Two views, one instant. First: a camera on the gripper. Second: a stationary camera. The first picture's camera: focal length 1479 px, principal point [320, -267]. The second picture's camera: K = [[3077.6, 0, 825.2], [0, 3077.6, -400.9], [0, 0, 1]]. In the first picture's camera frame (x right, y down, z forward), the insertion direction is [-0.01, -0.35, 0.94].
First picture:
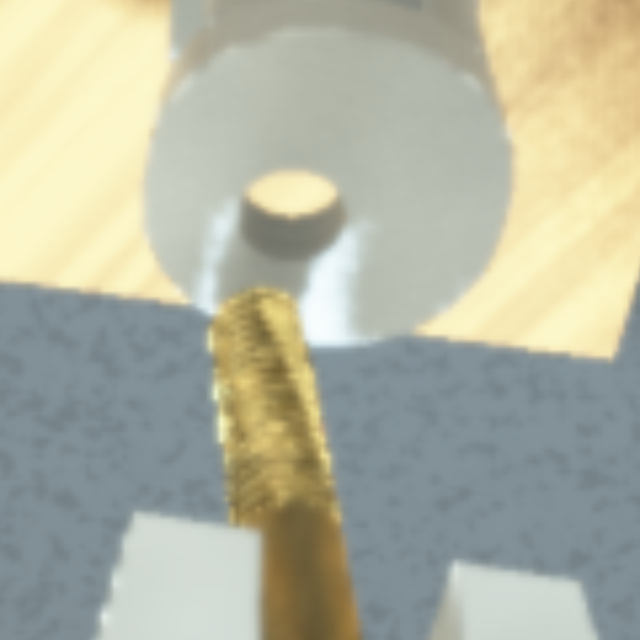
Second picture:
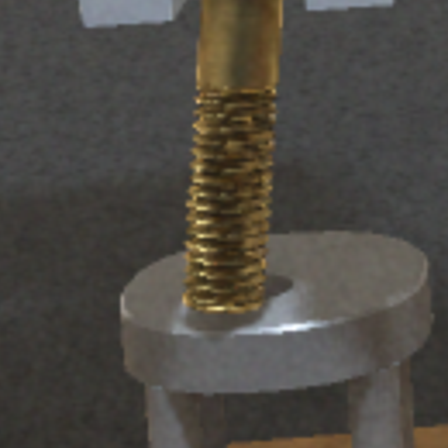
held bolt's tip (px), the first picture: [256, 323]
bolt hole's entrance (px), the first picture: [291, 217]
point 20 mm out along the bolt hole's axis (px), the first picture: [289, 404]
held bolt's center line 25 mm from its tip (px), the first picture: [293, 582]
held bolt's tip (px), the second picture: [223, 303]
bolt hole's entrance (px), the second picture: [247, 288]
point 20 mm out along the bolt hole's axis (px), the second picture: [233, 92]
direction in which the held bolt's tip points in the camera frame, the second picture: [-0.07, 1.00, 0.06]
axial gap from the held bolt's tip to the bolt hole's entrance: 1.8 mm
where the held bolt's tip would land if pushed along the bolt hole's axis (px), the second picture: [224, 321]
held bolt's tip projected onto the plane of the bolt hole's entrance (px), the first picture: [257, 308]
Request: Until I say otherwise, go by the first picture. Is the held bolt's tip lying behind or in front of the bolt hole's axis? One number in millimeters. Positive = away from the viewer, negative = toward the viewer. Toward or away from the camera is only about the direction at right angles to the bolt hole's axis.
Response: +9.4
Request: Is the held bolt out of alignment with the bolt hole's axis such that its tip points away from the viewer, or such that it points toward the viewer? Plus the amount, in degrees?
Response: away, 0.9 degrees
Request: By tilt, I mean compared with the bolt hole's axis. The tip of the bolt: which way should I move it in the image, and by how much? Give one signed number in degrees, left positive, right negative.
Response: -7.5°
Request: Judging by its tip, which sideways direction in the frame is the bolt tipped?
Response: Left
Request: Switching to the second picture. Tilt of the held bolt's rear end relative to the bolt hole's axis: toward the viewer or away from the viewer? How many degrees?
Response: away, 1.1 degrees
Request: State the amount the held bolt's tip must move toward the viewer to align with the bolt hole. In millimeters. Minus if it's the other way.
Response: -9.4
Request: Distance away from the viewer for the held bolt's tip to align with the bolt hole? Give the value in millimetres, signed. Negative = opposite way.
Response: +9.4
